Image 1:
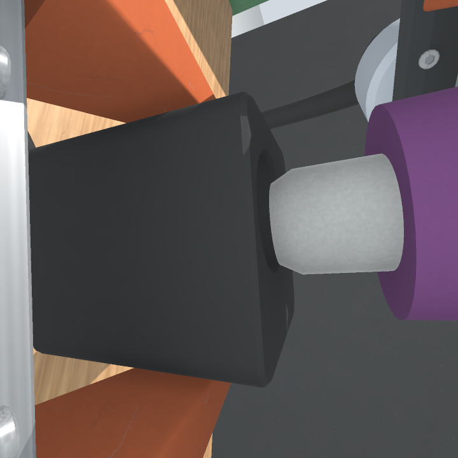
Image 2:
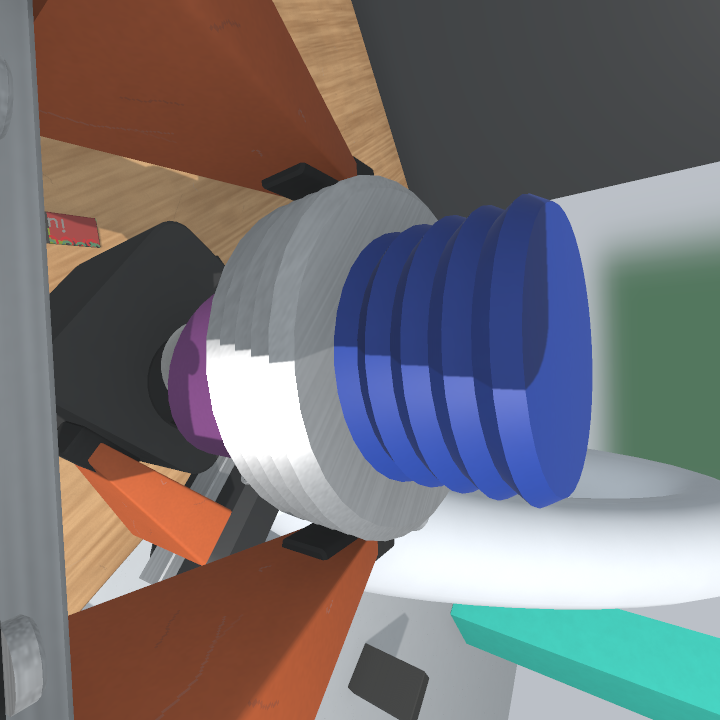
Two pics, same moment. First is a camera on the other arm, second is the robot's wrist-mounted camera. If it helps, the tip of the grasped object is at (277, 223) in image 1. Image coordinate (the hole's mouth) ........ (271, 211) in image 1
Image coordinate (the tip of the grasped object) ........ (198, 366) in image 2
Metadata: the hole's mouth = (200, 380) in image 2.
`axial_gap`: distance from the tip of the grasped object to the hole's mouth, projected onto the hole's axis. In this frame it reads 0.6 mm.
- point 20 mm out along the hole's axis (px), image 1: (368, 202)
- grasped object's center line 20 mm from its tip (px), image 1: (368, 214)
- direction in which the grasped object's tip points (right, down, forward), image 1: [-0.94, 0.10, 0.32]
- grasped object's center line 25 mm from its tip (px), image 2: (253, 363)
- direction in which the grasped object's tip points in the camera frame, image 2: [-0.77, 0.03, 0.63]
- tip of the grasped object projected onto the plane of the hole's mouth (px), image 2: (197, 366)
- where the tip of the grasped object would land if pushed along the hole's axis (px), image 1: (274, 223)
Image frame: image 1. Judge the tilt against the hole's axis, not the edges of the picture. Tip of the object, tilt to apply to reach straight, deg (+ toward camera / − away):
-2°
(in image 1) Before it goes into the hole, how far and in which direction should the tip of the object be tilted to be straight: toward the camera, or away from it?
2° away from the camera
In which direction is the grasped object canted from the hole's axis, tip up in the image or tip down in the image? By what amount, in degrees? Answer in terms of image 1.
2° down
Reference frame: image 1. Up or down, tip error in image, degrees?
Down 2°
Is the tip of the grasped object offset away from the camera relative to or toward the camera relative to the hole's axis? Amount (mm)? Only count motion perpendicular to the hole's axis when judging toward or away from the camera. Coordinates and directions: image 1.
3 mm away
